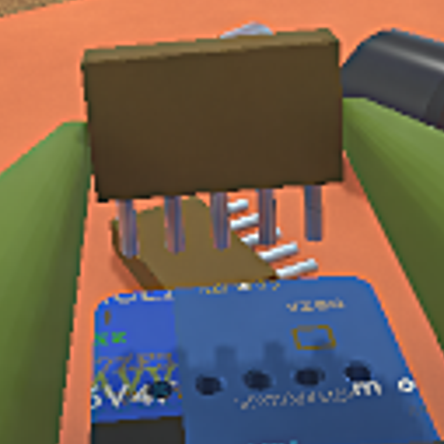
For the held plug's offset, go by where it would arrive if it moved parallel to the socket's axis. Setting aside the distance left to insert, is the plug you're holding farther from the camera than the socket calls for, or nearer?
Farther
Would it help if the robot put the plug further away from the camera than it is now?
No
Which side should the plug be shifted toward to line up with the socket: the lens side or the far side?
the lens side
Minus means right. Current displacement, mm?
5.0 mm
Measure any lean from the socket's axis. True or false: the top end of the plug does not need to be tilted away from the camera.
True
